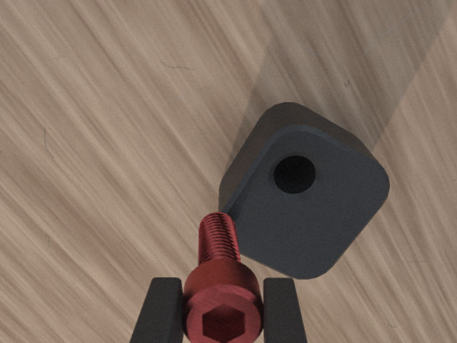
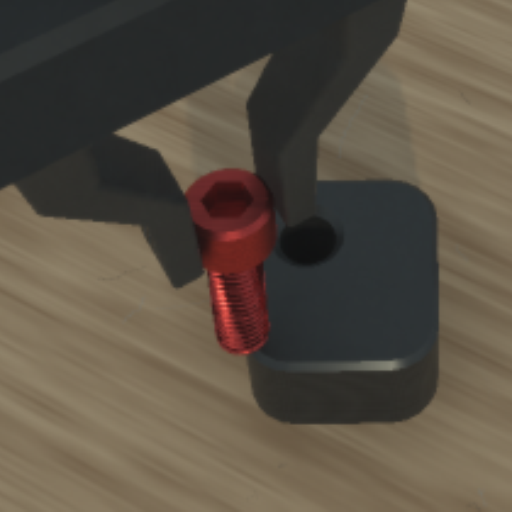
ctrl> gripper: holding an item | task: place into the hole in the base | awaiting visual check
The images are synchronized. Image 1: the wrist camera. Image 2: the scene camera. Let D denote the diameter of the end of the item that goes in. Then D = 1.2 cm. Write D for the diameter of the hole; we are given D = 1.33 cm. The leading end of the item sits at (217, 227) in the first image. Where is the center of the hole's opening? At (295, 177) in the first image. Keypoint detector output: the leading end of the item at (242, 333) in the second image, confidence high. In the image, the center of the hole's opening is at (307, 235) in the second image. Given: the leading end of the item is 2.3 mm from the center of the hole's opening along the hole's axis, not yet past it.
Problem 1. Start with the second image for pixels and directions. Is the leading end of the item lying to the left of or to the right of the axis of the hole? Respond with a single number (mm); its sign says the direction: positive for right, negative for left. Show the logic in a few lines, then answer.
Tip at (242, 333), hole at (307, 235)
Gap along the axis ≈ 2.3 mm
Pushed straight in, it lands at (243, 338)
Its miss has a component of 76.5 px left
Scale that way ≈ 4.45 px/mm
Offset = 76.5 / 4.45 = 17.2 mm
=> -17.2
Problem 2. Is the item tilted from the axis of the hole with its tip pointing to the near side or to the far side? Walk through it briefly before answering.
If it were straight, the item would be seen about 29° from end-on
It's seen about 35° from end-on
Its tail end leans 35 - 29 = 6° to the far side, so its tip points to the near side
=> Near side
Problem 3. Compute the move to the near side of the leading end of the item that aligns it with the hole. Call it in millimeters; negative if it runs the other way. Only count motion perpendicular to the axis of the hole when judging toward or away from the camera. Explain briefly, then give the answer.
The second image: tip at (242, 333), hole at (307, 235)
The first image: tip at (217, 227), hole at (295, 177)
Let g be the gap along the axis, d the offset away from the second image's camera, and s the offset to the right in the second image
s ≈ -17.2 mm
In the second image it looks -19.5 mm out along the axis: 0.54 g + 0.84 d + 0.04 s = -19.5
In the first image it looks 7.2 mm out along the axis: 0.45 g - 0.68 d + 0.58 s = 7.2
Solving: g = 2.2 mm, d = -23.8 mm
=> -23.8
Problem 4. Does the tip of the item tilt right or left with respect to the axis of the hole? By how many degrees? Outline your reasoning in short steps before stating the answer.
Tip at (242, 333)
30 mm back along its center line: (232, 249)
If it were straight, that would be at (230, 261)
The difference has a component of 3.4 px right
At about 4.9 px/mm, that's 3.4 / 4.9 = 0.7 mm
Its tail end leans asin(0.7 / 30) = 1° that way, so its tip points left
=> 1° left
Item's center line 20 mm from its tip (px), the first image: (219, 261)
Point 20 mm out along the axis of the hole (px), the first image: (306, 209)
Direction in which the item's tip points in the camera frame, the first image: [-0.06, -0.33, 0.94]
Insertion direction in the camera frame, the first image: [0.00, -0.41, 0.91]
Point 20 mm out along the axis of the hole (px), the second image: (302, 186)
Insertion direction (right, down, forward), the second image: [-0.01, 0.68, 0.73]
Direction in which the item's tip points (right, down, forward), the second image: [-0.02, 0.75, 0.66]
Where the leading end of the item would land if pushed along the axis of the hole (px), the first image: (217, 224)
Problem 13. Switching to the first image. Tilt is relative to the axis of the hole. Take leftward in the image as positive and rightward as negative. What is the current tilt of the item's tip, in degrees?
4°
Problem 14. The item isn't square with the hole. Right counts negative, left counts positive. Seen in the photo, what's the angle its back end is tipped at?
-4°
